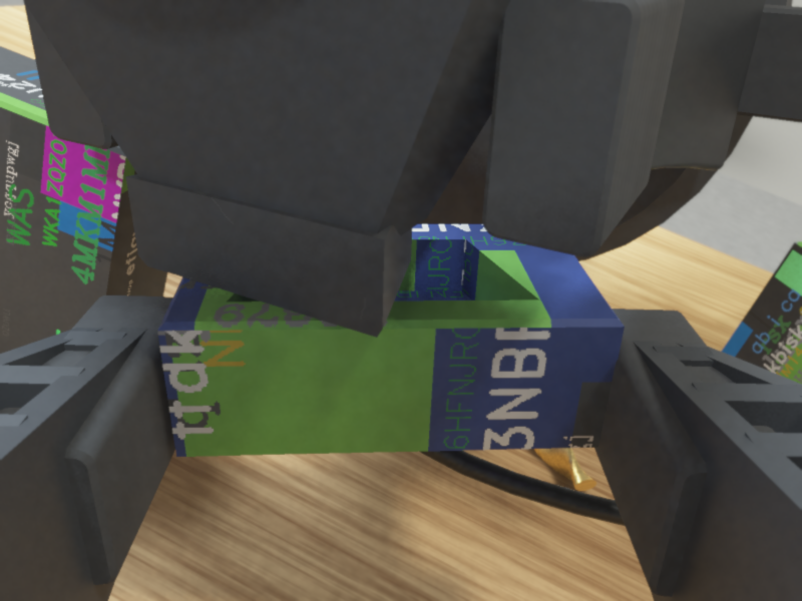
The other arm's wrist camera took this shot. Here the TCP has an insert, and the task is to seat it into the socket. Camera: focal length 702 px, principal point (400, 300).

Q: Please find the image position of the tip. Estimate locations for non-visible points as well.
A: (294, 273)
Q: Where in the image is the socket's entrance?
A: (382, 267)
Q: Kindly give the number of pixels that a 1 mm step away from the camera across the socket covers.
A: 3.8
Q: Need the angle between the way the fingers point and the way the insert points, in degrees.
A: 90
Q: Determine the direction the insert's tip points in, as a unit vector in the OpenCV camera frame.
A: [-0.03, 0.88, 0.47]
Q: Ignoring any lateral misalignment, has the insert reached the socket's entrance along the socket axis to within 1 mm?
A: yes
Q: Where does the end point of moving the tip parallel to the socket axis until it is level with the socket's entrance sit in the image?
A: (294, 274)
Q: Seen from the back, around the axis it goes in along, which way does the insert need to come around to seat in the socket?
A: Counterclockwise
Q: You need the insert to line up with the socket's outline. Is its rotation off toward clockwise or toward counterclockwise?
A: It's off toward clockwise.
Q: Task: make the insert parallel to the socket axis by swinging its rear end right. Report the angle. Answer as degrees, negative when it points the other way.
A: 0
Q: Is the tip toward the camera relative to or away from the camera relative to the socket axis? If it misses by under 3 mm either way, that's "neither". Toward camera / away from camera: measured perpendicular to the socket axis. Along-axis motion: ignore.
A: neither
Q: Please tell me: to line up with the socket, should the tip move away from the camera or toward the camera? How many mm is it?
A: 1.6 mm away
